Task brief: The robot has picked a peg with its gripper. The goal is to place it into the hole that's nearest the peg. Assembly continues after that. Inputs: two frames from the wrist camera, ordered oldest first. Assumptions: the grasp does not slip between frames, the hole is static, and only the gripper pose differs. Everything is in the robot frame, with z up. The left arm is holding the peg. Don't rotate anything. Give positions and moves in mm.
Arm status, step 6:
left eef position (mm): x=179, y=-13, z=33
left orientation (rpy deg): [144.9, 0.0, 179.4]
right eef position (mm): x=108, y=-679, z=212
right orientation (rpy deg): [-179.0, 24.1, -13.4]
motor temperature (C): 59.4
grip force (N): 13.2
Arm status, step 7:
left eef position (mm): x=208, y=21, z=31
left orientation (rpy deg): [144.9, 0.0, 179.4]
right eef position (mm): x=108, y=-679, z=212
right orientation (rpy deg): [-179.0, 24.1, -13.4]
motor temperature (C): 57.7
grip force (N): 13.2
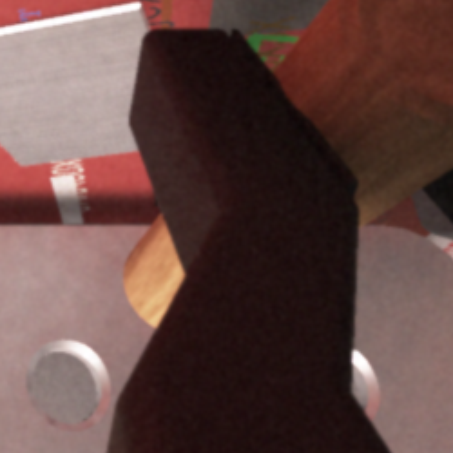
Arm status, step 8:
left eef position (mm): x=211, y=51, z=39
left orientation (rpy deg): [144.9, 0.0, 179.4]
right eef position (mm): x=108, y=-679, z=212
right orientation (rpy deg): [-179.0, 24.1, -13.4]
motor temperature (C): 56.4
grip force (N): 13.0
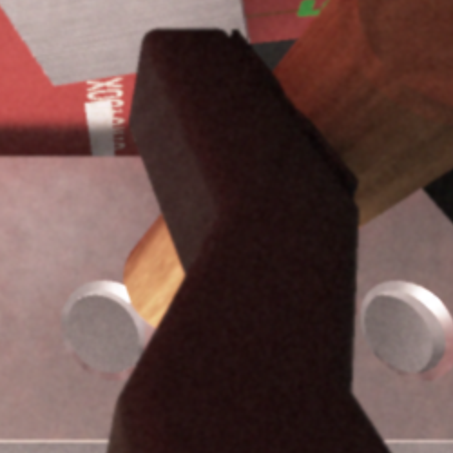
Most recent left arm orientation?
[144.9, 0.0, 179.4]
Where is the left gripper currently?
x=211, y=51, z=39
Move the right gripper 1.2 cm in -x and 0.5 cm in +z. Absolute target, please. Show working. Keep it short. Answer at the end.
Now at x=108, y=-679, z=212
Move by x=-12, y=0, z=5
x: 108 - 12 = 96
y: -679 + 0 = -679
z: 212 + 5 = 217
Answer: x=96, y=-679, z=217
